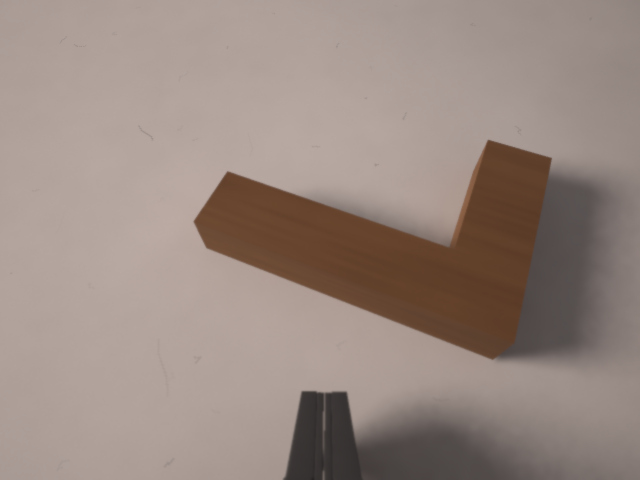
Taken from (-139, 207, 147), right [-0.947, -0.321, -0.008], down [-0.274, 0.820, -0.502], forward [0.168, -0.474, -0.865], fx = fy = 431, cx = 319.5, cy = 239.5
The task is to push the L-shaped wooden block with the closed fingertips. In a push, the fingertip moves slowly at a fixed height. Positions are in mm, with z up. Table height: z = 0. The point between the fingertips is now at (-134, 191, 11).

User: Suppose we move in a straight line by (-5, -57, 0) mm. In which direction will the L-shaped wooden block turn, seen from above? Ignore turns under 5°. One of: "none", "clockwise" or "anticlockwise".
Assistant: none

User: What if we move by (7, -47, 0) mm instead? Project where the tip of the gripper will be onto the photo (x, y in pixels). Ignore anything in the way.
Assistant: (348, 279)
